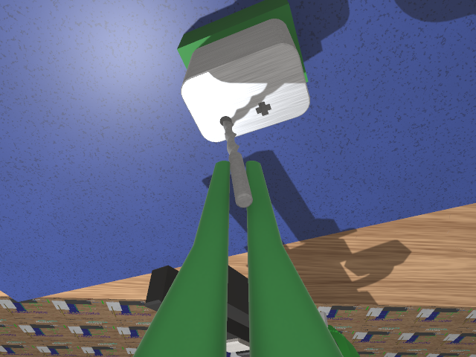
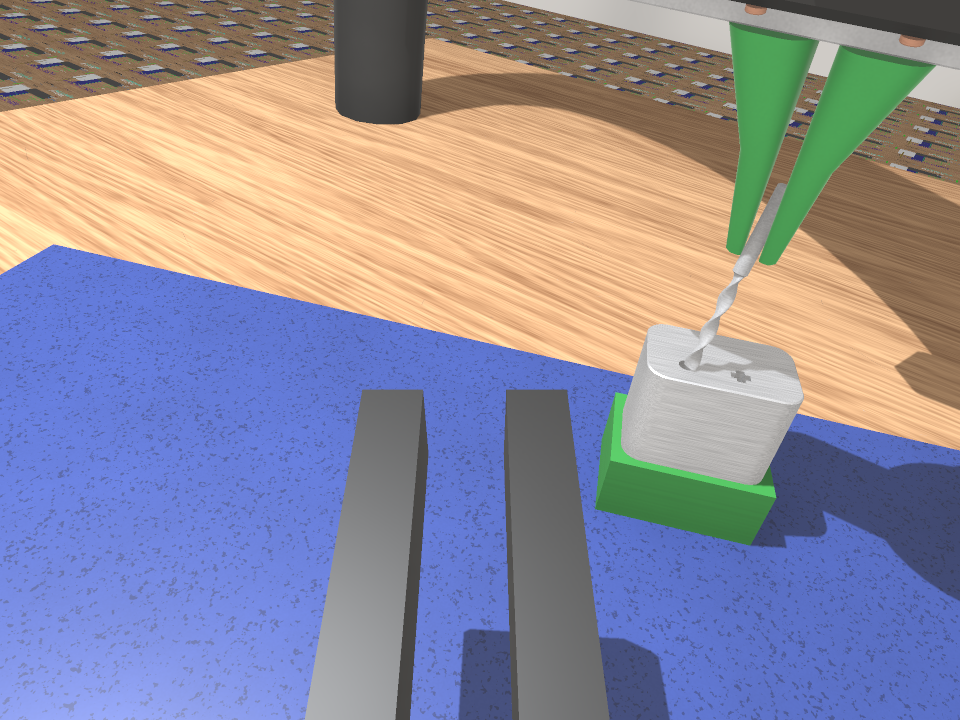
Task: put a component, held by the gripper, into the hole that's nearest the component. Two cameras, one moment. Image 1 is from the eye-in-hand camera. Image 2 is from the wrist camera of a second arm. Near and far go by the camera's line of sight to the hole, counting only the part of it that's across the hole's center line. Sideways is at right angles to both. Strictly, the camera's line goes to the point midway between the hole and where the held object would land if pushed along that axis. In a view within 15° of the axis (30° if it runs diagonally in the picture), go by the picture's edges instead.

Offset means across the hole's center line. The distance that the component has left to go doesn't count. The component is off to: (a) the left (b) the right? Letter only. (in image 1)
b
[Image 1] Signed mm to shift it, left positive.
1.1 mm
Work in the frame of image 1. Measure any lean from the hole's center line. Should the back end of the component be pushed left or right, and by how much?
Left, 5°
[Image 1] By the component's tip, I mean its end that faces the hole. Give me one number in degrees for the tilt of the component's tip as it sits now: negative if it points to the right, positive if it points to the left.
+5°
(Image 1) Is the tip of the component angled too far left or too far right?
Too far left
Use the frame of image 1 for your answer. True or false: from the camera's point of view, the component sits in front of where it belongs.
False
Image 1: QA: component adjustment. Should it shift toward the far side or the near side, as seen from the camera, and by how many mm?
Near side, 0.8 mm
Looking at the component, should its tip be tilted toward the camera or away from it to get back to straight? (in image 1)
toward
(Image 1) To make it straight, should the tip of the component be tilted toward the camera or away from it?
The tip should be tilted 10° toward the camera.
